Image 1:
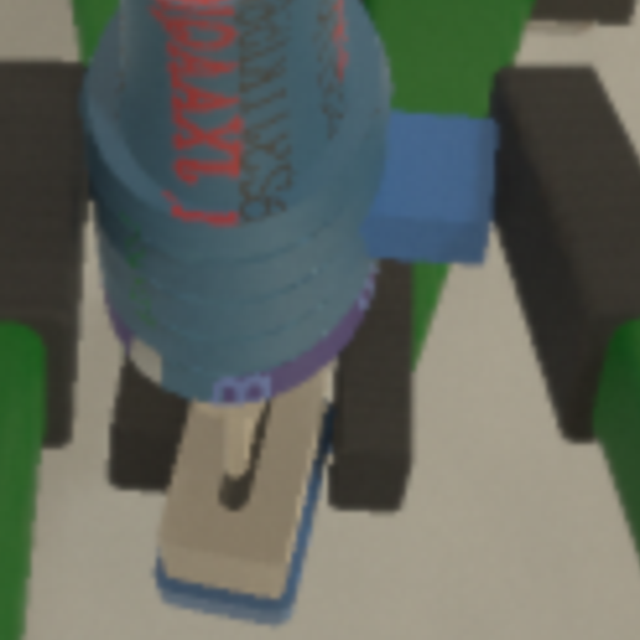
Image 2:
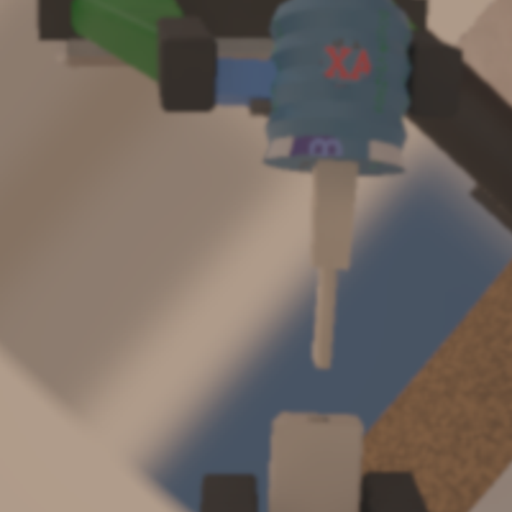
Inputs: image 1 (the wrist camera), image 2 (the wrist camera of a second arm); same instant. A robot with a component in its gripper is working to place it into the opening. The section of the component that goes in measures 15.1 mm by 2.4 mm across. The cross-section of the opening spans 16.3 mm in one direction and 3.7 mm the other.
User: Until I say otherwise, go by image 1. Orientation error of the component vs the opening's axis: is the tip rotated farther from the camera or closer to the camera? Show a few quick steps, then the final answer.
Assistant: Tip at (244, 420)
50 mm back along its center line: (237, 166)
If it were straight, that would be at (239, 235)
The difference has a component of 72.1 px farther from the camera
At about 10.19 px/mm, that's 72.1 / 10.19 = 7.1 mm
Its tail end leans asin(7.1 / 50) = 8° that way, so its tip points closer to the camera
=> closer
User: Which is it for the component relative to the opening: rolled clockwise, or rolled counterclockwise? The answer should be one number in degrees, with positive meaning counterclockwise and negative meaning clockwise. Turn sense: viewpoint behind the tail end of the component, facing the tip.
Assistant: 4
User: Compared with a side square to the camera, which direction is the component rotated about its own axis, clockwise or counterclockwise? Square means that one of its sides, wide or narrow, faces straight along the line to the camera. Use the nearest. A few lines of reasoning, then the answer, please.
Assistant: Across its tip, its midline runs from (234, 419) to (255, 421)
Square to the camera, that would run from (234, 421) to (255, 420)
So it's rolled about 10° clockwise
=> clockwise
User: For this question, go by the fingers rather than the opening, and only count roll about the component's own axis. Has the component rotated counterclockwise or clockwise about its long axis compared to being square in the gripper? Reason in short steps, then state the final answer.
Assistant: Across its tip, its midline runs from (234, 419) to (255, 421)
Square in the fingers, that would run from (234, 421) to (255, 420)
So it's rolled about 10° clockwise
=> clockwise
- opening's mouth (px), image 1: (245, 446)
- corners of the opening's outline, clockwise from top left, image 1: (245, 383), (275, 388), (246, 512), (214, 506)
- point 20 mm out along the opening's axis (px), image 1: (244, 391)
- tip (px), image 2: (321, 362)
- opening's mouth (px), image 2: (318, 419)
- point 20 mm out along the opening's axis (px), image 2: (323, 308)
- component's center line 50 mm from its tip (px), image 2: (338, 86)
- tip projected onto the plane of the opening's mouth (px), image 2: (318, 419)
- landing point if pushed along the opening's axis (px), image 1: (245, 447)
